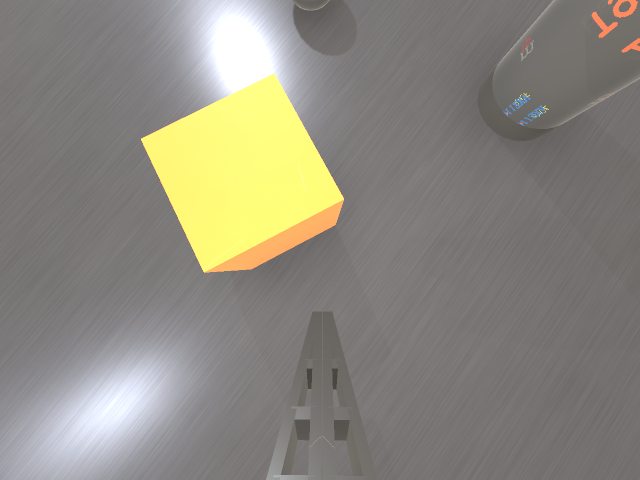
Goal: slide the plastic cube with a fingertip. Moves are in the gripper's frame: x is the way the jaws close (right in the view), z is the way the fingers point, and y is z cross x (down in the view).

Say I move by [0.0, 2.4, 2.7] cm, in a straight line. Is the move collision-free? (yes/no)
yes
